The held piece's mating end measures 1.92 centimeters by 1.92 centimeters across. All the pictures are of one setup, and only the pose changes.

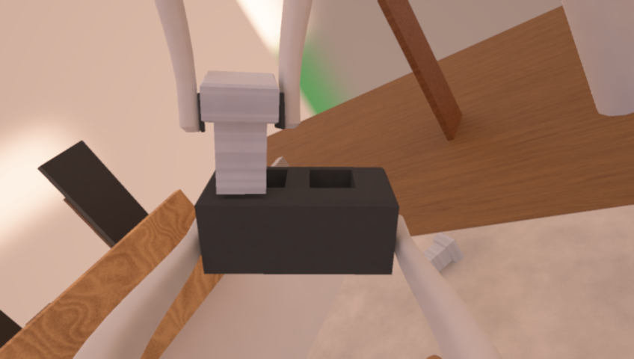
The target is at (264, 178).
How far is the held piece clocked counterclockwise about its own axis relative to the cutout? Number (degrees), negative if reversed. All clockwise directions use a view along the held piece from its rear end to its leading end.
9.3
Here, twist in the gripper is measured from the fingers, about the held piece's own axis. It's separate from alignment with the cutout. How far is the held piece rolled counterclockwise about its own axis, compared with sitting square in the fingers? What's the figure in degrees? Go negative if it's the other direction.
-10.1
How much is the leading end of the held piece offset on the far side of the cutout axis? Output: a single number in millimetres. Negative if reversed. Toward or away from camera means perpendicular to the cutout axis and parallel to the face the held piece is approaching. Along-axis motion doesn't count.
-9.1
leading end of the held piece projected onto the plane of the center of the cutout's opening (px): (242, 188)

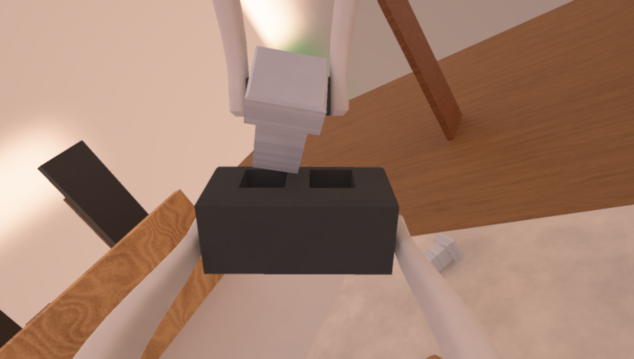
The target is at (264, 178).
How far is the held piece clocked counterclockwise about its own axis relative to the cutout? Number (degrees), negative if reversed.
0.0
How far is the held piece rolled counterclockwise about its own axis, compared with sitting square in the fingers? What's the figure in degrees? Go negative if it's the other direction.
-3.3
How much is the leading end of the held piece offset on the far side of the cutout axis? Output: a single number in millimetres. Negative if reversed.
0.4
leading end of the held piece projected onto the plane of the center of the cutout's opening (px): (278, 177)

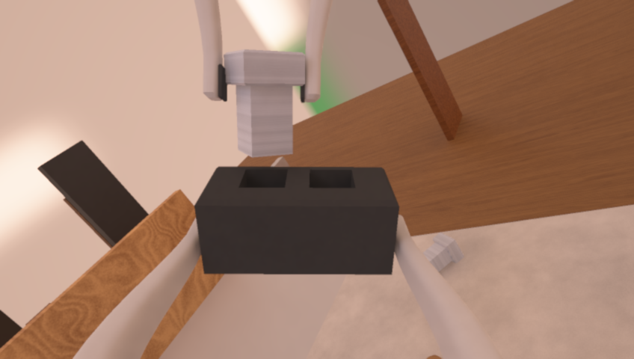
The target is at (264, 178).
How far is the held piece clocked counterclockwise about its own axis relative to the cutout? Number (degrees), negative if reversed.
28.7
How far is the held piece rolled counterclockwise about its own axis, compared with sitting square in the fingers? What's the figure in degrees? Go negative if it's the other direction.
28.7
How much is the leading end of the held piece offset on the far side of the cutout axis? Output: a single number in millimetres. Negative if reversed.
10.2
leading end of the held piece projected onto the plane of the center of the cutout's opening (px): (265, 169)

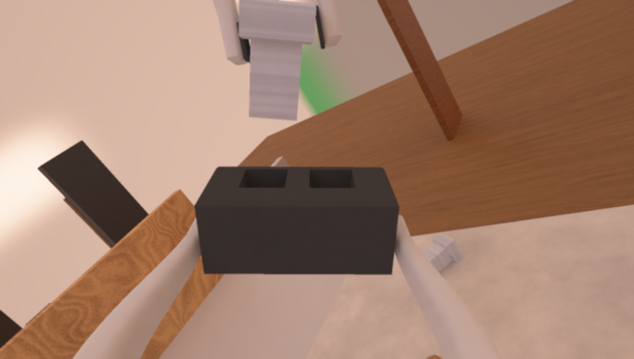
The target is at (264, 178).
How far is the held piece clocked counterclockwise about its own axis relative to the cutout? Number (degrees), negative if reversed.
2.1
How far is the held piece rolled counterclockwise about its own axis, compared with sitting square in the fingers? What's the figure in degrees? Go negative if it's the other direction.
1.9
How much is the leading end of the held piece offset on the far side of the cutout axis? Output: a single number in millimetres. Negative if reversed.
3.6
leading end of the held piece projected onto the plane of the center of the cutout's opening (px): (276, 174)

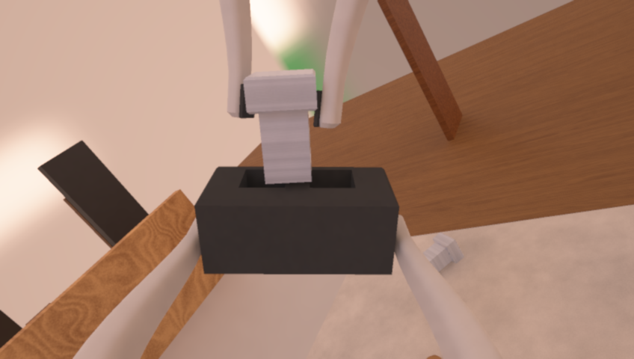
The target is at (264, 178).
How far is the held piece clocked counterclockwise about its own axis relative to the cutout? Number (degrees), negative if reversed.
0.5
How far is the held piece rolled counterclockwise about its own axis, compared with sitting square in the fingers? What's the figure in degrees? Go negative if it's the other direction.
20.9
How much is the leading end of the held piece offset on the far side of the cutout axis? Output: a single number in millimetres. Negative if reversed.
-2.6
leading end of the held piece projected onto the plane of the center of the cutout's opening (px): (289, 179)

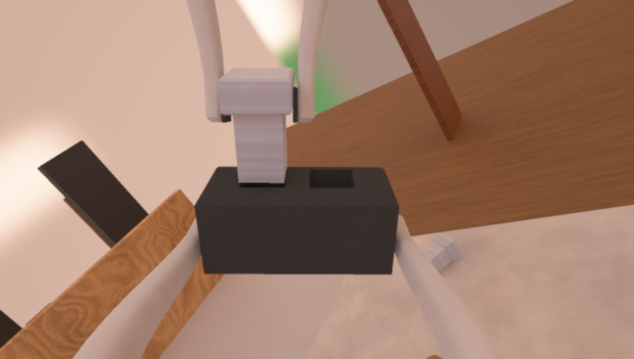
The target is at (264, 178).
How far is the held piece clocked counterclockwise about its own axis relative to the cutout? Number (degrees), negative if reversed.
0.0
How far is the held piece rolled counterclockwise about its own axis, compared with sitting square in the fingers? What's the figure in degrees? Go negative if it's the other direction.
0.0
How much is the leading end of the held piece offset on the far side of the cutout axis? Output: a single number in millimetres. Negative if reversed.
0.0
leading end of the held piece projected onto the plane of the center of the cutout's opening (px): (264, 178)

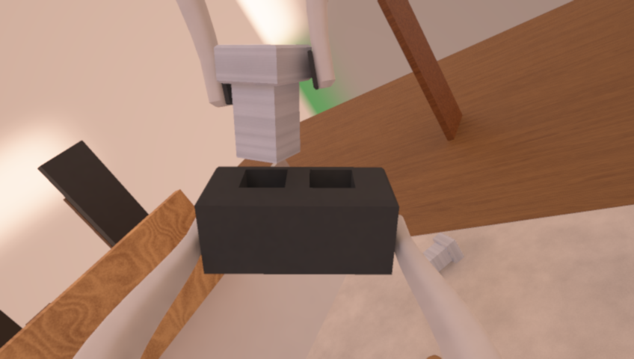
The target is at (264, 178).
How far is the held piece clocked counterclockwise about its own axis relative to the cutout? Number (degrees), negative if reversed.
-26.4
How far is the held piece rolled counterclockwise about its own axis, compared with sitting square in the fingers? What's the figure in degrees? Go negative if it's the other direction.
-25.5
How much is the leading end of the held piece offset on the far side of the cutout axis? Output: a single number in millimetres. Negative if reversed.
-5.2
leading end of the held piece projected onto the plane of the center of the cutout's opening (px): (270, 182)
